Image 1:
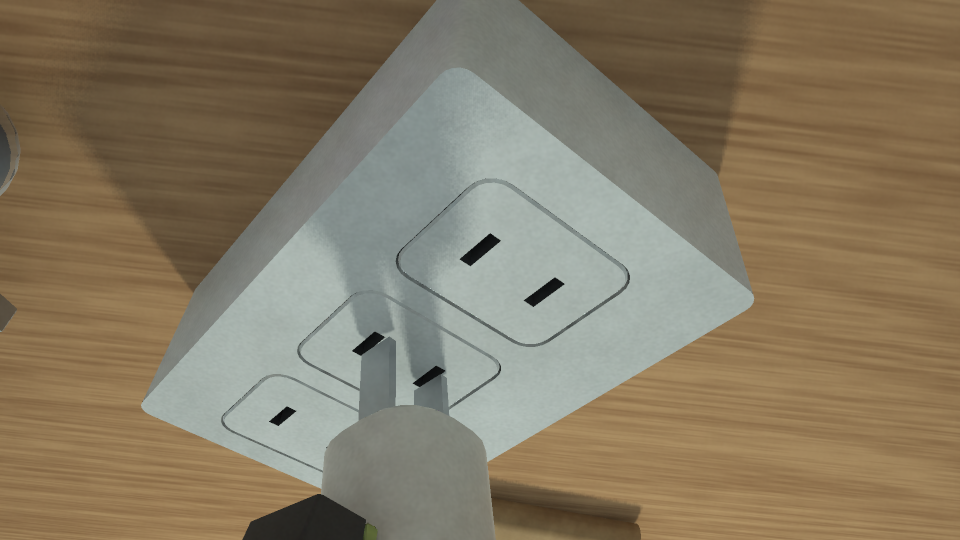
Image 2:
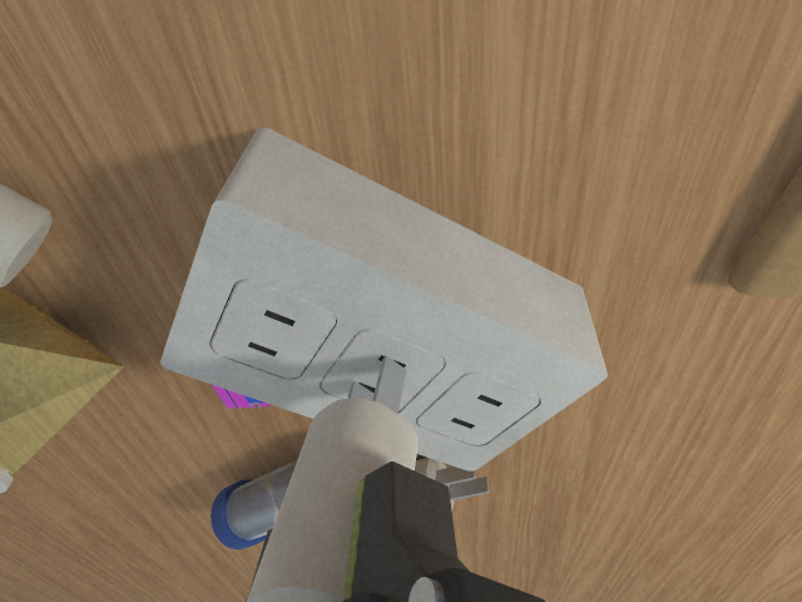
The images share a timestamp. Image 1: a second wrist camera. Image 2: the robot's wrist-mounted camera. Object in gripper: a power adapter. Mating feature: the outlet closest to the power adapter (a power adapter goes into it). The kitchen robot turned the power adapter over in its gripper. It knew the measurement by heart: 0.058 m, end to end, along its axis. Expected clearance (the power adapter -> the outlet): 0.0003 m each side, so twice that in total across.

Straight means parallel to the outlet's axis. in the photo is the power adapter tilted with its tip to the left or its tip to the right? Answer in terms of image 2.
right
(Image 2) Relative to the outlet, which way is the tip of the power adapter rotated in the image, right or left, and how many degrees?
Right, 5 degrees
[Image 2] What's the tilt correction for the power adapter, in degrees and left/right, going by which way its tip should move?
5° left
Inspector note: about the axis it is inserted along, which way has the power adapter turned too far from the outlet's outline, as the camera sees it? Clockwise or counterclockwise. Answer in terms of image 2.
clockwise
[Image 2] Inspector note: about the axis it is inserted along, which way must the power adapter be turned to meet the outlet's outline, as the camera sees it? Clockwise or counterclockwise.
counterclockwise
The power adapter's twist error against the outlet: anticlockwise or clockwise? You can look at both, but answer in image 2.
The twist error is clockwise.
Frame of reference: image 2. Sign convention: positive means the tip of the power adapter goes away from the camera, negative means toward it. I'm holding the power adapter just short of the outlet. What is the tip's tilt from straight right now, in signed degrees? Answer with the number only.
7
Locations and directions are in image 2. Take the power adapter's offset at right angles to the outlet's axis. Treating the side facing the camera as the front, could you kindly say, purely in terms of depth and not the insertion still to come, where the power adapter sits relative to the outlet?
In front of it
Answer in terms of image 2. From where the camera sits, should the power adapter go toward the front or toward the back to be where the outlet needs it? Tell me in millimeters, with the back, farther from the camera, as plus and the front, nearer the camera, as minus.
+1 mm
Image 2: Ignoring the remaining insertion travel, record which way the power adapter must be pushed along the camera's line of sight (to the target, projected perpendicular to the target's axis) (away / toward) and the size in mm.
Away, 1 mm
